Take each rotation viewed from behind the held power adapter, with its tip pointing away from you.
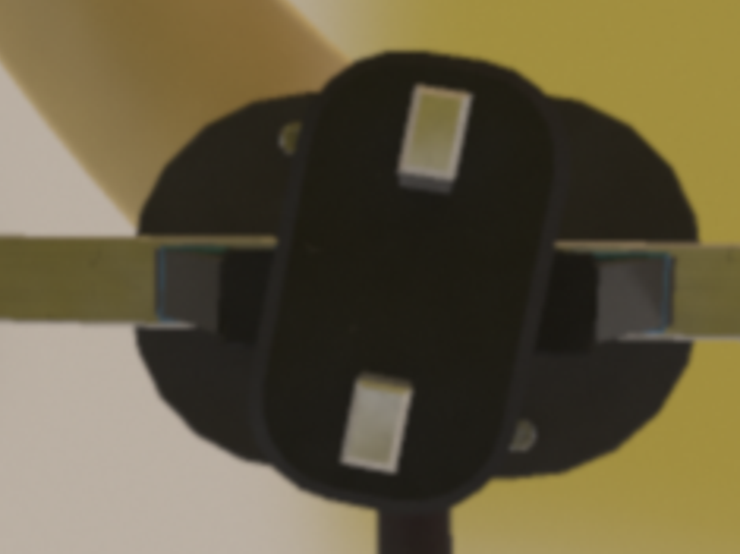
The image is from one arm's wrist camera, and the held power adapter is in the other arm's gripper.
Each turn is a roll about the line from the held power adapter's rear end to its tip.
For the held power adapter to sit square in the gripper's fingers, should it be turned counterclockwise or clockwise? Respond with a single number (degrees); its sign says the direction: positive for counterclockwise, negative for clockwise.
-9
